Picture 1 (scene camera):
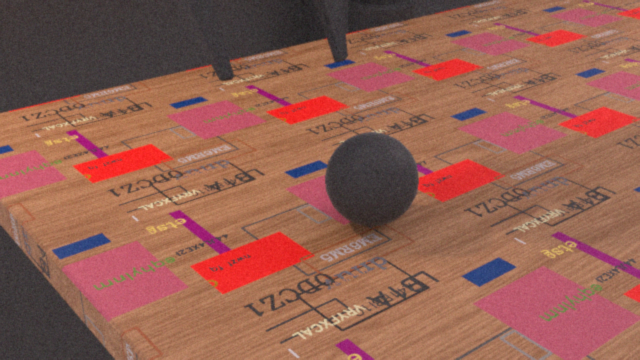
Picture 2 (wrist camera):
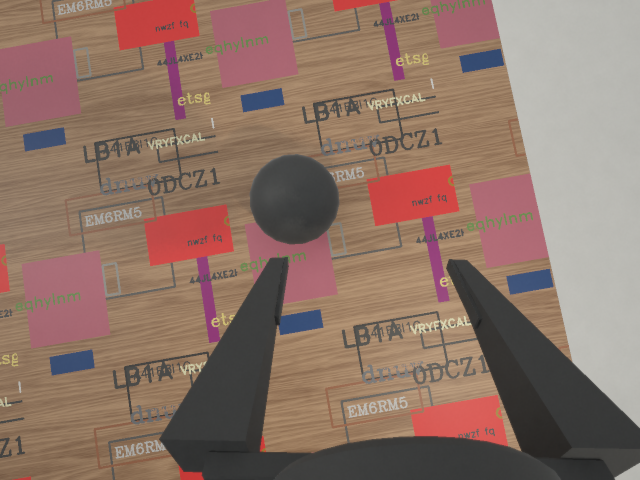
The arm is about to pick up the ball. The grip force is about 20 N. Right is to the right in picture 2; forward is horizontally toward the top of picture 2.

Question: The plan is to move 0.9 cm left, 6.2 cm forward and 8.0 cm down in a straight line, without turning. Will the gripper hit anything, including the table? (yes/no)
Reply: yes
